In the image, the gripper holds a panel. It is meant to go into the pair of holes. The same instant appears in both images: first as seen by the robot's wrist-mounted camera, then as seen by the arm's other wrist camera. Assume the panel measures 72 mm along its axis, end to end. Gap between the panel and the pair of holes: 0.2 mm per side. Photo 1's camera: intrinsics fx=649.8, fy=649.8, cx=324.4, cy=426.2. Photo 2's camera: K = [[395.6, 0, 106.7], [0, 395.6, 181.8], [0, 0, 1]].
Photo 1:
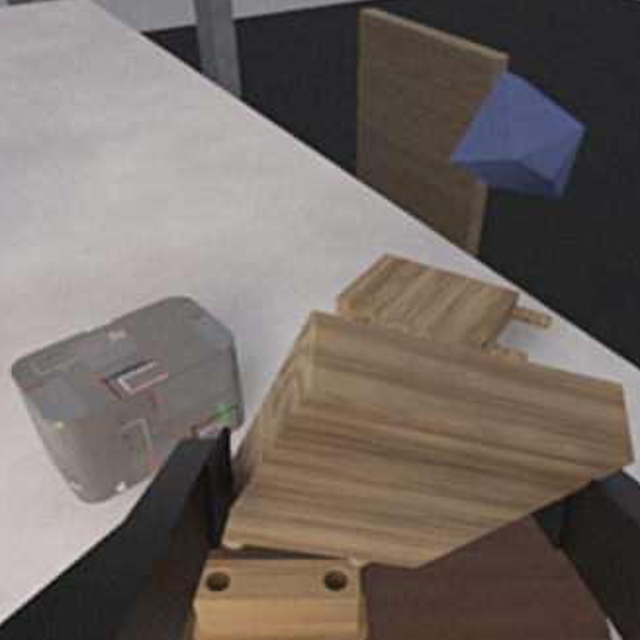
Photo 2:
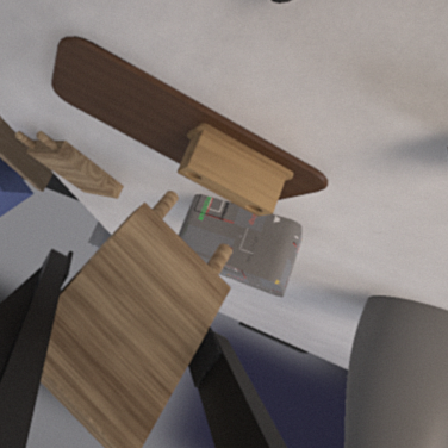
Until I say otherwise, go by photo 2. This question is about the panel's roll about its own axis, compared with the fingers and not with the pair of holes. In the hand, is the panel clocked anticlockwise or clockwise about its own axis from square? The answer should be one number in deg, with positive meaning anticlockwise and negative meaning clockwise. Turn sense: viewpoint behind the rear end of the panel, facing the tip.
-3
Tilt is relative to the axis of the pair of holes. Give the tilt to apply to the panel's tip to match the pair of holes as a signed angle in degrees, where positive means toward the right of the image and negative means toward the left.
-10°
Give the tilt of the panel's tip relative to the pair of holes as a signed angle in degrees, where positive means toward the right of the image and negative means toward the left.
+10°
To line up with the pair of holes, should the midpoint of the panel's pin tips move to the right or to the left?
right
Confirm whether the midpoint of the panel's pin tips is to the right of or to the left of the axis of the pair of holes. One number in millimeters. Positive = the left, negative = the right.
4.1
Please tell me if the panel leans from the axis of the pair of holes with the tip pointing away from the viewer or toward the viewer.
away
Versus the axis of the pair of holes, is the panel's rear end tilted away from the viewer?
no
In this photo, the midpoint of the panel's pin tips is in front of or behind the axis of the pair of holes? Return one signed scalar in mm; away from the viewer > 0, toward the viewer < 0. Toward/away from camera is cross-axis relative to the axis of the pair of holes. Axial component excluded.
-3.6
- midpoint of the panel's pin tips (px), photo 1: [297, 546]
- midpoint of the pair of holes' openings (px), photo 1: [277, 579]
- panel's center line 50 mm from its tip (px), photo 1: [398, 459]
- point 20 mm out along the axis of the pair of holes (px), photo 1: [270, 522]
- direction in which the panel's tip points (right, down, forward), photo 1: [-0.31, 0.40, 0.86]
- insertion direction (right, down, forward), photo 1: [0.01, 0.72, 0.69]
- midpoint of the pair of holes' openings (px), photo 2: [223, 192]
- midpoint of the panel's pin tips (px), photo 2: [199, 221]
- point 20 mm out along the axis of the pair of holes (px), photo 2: [204, 242]
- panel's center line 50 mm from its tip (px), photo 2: [118, 333]
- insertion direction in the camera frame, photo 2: [0.42, -0.87, 0.25]
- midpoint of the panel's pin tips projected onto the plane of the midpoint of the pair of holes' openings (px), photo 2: [214, 185]
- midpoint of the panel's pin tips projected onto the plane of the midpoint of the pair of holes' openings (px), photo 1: [300, 586]
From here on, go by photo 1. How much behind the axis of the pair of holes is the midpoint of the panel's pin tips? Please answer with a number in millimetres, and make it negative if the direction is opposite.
-2.4
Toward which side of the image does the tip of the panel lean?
Left
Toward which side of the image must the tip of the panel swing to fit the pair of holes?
Right
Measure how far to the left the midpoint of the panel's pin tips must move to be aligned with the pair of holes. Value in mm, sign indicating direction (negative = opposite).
4.8
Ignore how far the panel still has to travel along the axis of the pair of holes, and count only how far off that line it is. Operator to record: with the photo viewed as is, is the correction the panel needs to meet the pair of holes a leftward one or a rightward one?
Leftward
